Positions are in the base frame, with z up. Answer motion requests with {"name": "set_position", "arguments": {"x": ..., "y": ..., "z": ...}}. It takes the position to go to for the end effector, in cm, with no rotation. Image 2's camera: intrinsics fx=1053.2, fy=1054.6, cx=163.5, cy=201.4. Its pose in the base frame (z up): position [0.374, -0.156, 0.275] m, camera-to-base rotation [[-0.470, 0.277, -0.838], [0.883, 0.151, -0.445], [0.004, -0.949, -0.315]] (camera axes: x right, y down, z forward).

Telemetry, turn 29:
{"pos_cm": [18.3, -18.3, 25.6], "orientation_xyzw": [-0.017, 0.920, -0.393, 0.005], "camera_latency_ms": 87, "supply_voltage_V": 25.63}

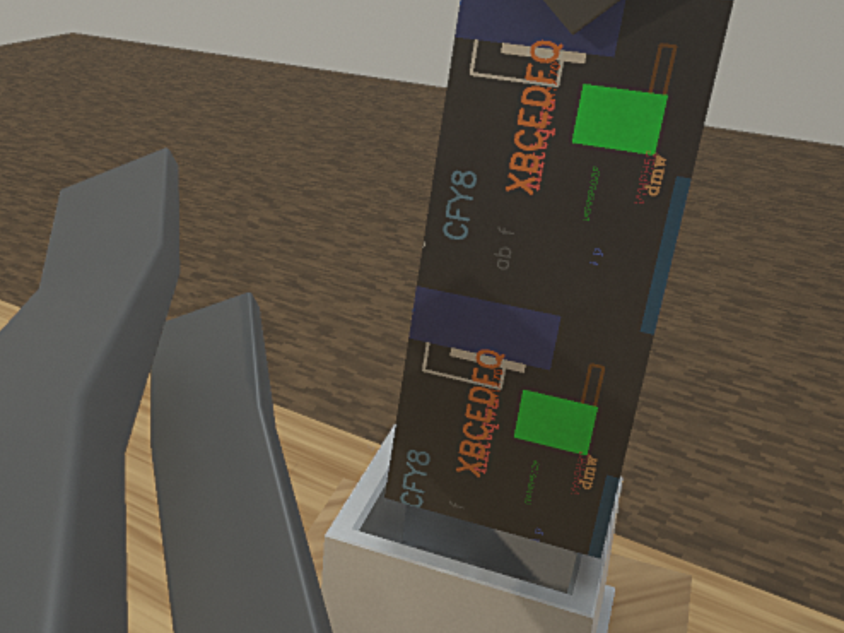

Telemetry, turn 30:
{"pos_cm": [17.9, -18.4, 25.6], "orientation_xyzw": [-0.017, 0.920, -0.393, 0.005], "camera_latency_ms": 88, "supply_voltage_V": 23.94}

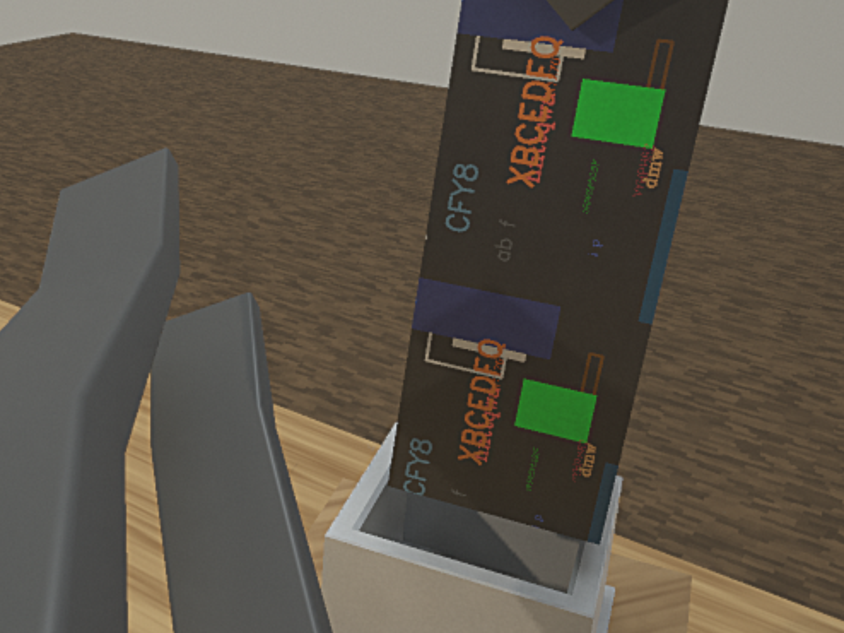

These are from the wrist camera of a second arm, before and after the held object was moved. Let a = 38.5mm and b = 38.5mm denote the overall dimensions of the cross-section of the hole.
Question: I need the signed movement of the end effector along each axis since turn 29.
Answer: [-0.4, -0.1, 0.0]
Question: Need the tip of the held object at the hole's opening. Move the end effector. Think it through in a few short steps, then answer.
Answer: Now at [17.9, -18.4, 25.6]
Move by [0.4, -0.2, -0.8]
x: 17.9 + 0.4 = 18.3
y: -18.4 - 0.2 = -18.6
z: 25.6 - 0.8 = 24.8
=> {"name": "set_position", "arguments": {"x": 18.3, "y": -18.6, "z": 24.8}}
